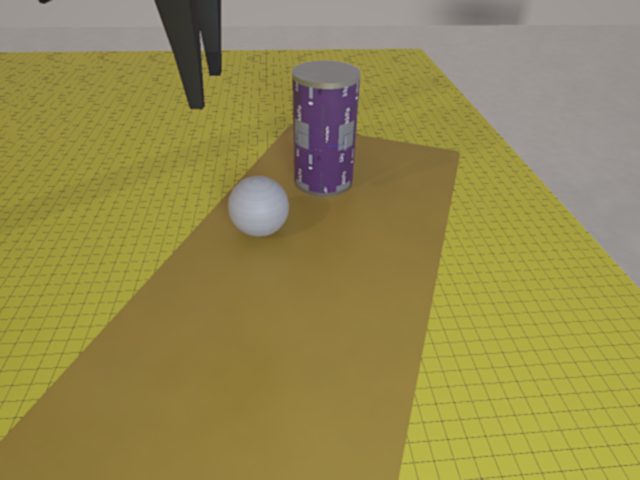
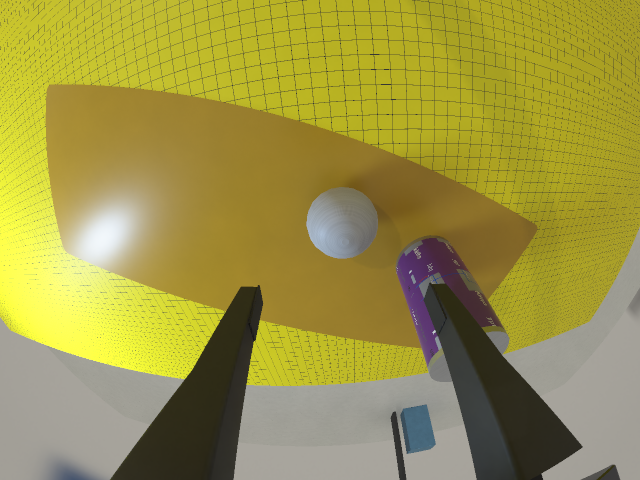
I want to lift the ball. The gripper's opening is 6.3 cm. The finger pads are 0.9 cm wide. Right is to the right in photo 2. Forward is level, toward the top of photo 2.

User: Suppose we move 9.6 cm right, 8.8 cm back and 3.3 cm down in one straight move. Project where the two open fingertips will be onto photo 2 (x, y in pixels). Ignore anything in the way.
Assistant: (423, 346) and (492, 335)

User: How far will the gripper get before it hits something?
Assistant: About 8.4 cm

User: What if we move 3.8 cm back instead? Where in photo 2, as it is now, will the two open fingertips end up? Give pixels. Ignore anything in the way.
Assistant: (273, 351) and (405, 348)

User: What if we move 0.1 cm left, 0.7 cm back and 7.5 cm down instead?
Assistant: (283, 217) and (383, 217)

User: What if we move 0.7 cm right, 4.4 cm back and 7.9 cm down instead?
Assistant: (298, 261) and (386, 260)

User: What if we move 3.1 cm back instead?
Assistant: (271, 343) and (408, 340)
